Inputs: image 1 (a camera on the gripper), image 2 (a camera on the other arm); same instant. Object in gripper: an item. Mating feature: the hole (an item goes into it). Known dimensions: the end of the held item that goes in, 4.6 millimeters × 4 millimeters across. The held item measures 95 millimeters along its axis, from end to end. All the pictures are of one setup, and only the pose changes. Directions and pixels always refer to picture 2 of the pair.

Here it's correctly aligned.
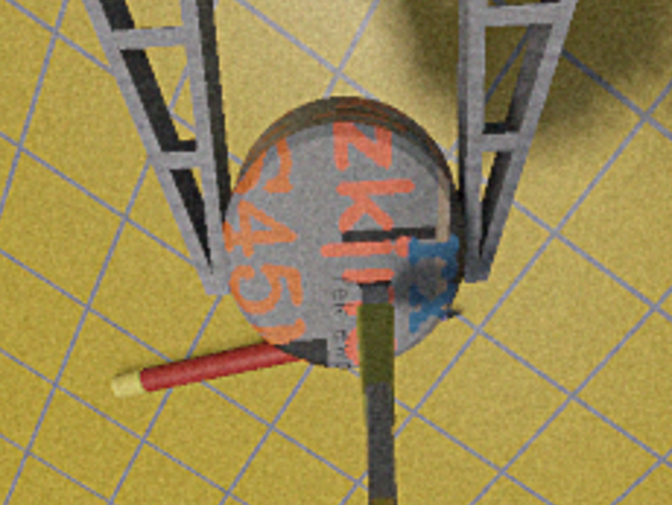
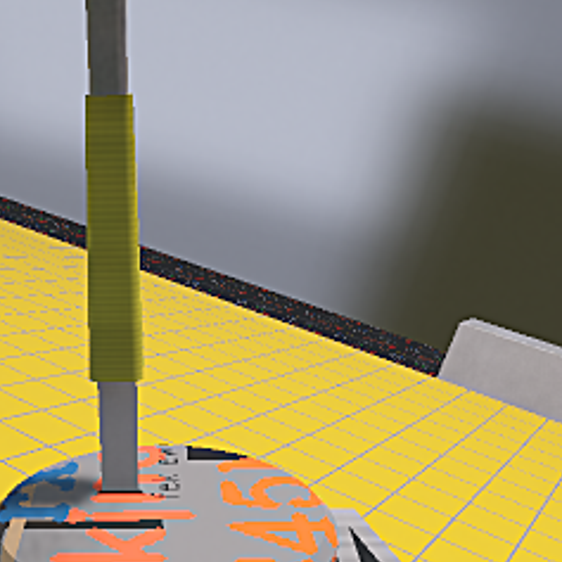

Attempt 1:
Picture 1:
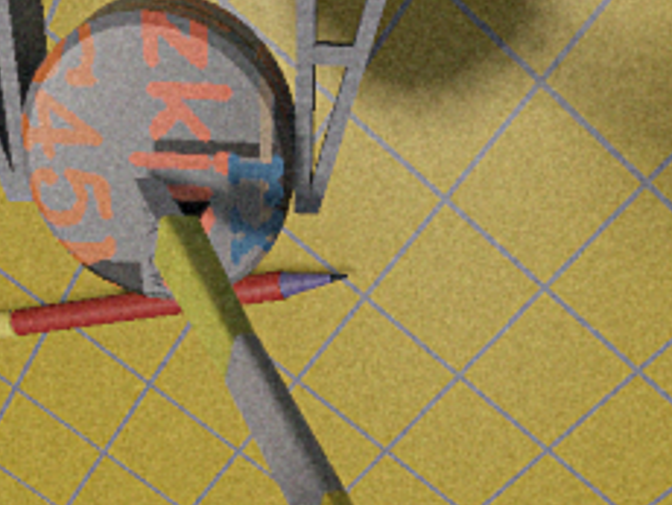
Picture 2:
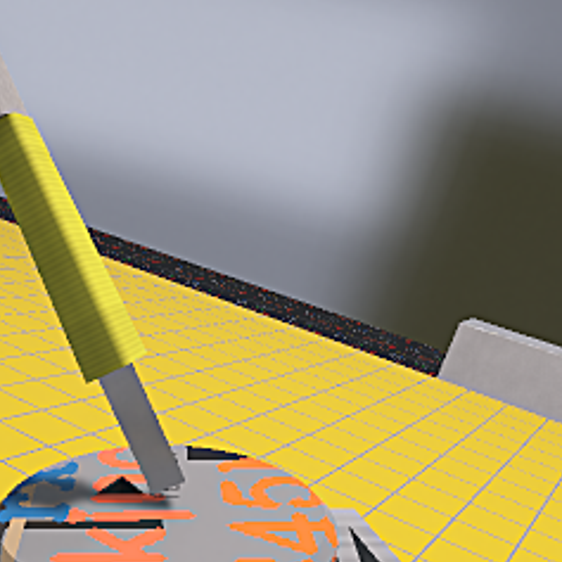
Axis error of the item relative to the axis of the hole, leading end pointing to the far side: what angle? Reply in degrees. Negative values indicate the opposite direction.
-15

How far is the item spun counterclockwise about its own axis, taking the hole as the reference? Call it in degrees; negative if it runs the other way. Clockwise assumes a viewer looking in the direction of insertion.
-11

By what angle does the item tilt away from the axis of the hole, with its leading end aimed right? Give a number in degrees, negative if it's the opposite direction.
24

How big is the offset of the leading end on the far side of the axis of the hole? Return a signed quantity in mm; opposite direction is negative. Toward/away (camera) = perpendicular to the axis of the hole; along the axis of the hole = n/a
-4

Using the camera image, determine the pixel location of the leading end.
(171, 485)

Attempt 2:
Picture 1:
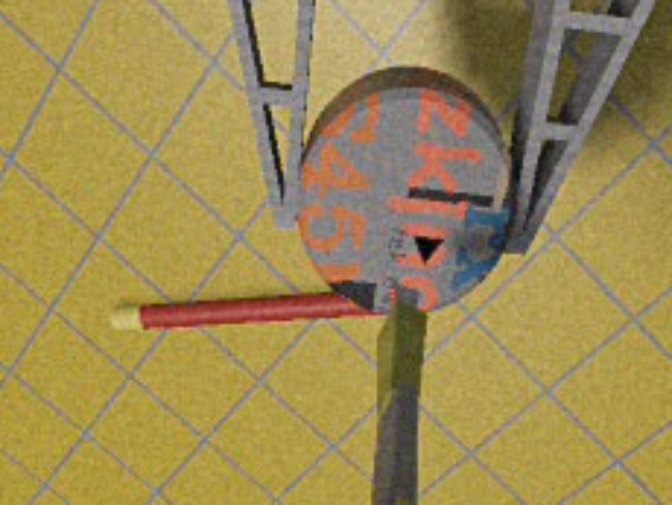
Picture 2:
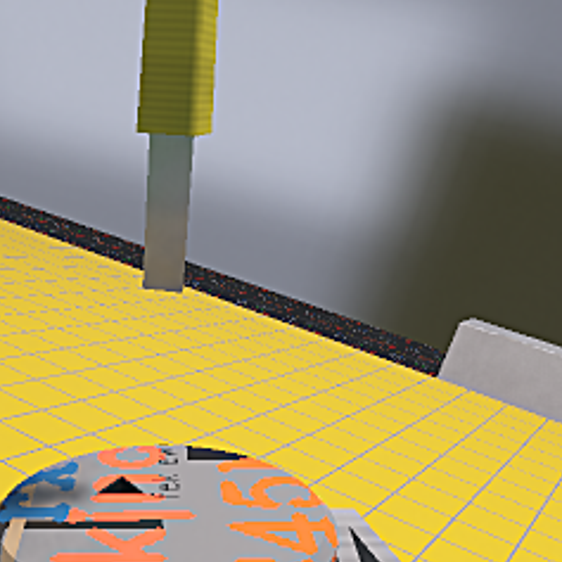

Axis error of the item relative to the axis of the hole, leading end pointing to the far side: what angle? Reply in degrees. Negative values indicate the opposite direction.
0

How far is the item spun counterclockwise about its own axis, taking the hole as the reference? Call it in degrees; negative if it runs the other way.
-16

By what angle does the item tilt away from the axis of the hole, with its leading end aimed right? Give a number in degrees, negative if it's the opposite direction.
-3

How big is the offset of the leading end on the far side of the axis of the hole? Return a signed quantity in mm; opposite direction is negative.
0

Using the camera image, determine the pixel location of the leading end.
(165, 288)

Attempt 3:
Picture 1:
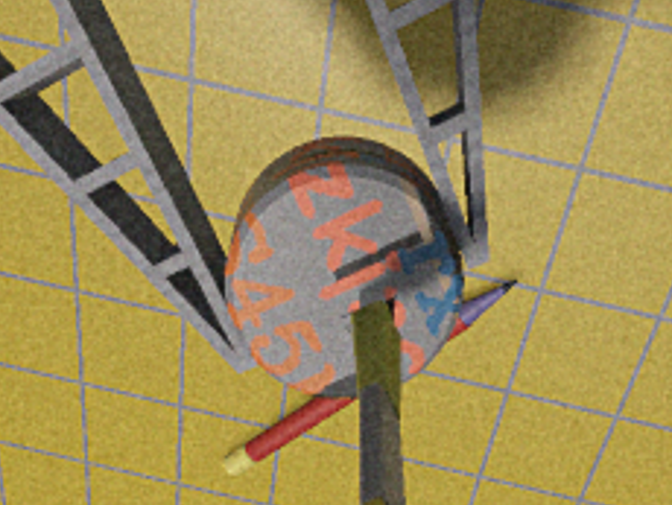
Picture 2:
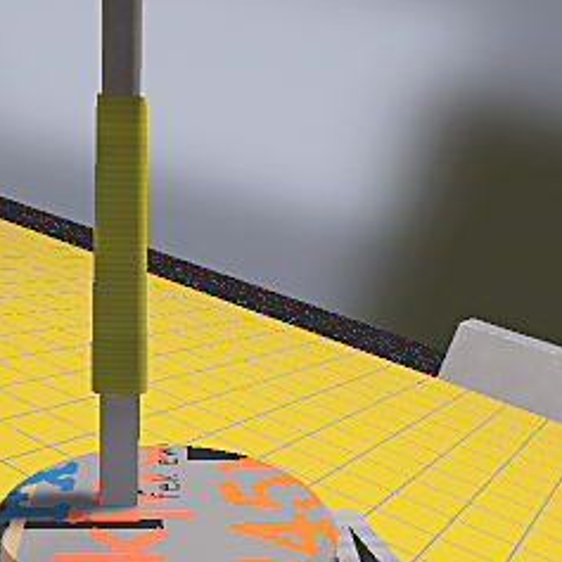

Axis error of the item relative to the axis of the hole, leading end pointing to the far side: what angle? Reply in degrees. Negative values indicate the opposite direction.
0

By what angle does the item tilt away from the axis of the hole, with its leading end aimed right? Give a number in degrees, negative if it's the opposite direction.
-2

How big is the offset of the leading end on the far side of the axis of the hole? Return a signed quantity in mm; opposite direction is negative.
-4

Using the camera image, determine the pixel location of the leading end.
(119, 501)

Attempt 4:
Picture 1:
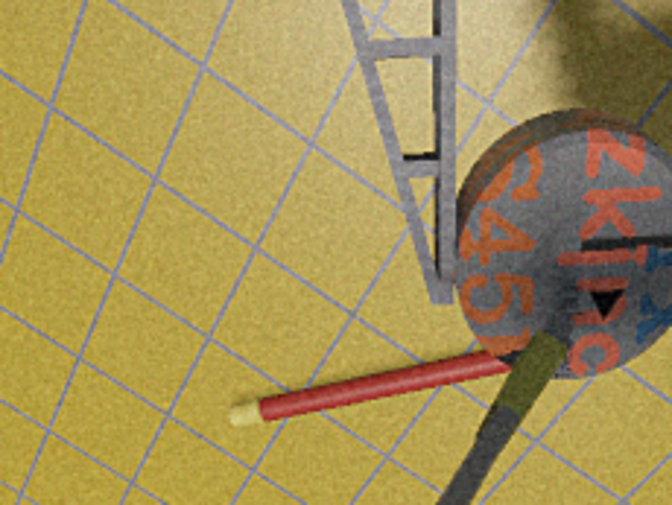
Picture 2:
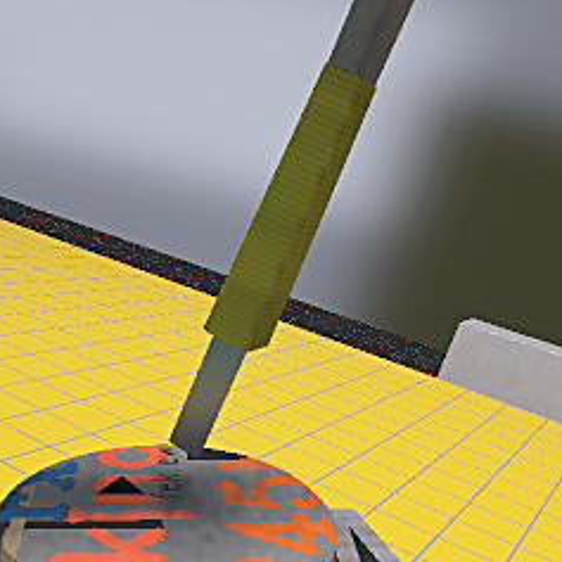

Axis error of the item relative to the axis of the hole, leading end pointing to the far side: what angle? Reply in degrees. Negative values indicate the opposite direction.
1

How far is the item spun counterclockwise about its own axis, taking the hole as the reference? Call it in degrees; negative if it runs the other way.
-28

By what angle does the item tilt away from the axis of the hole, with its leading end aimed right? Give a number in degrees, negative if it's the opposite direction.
-21

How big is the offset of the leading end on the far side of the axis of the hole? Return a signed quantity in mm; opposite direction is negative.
3

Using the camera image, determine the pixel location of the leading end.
(187, 448)
